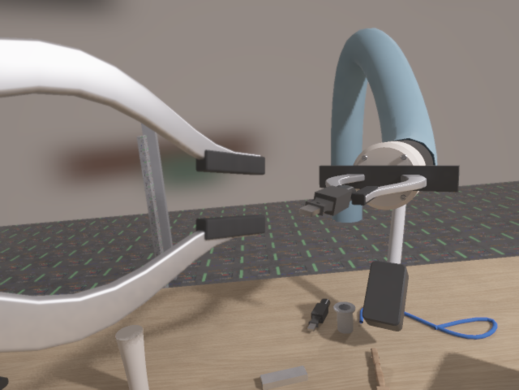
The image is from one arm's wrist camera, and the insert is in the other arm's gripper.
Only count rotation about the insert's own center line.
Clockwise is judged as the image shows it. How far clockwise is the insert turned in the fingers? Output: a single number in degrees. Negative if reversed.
11.9
